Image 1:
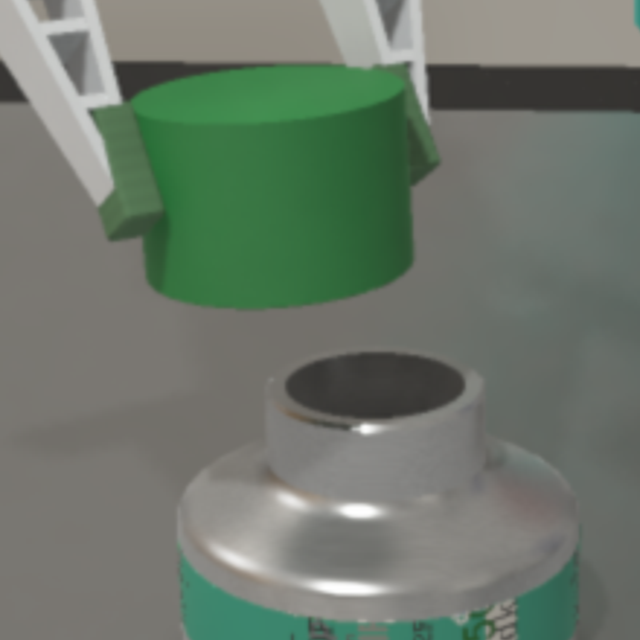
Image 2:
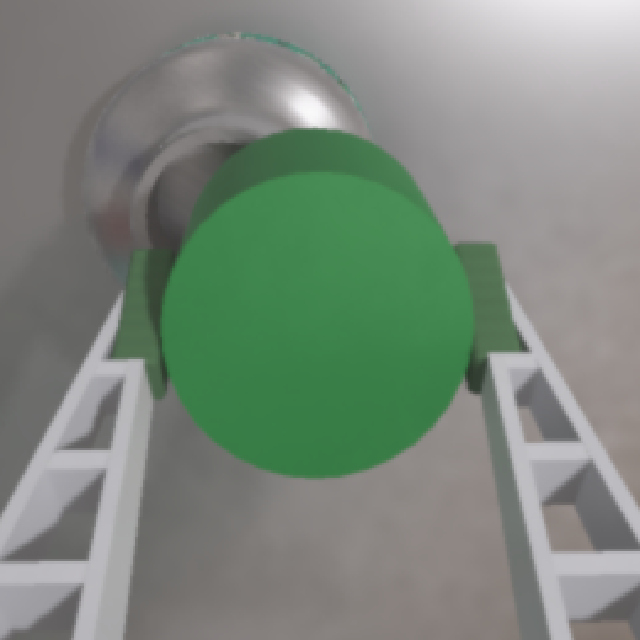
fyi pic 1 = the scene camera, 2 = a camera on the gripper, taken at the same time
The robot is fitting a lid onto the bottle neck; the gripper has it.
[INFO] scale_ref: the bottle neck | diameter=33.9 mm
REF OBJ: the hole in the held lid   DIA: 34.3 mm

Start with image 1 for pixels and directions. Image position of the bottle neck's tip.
[375, 383]
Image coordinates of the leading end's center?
[280, 266]
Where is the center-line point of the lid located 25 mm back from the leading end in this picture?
[267, 99]
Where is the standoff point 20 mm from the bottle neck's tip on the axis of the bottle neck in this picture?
[372, 259]
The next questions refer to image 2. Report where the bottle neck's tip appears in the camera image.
[221, 217]
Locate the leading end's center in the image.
[311, 250]
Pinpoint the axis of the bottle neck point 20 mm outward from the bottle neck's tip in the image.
[208, 254]
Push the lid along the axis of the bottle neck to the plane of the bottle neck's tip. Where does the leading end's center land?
[311, 210]
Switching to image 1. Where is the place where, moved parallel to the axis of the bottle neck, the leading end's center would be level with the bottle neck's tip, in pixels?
[284, 408]
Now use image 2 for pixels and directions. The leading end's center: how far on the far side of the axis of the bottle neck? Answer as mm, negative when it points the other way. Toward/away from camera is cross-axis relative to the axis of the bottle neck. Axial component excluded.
-4
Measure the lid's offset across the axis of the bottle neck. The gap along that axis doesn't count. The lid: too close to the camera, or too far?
Too close
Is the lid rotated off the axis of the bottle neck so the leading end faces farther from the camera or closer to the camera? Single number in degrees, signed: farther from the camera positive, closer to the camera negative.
-2
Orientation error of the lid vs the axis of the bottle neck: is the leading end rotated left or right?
left
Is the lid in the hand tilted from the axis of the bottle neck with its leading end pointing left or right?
left
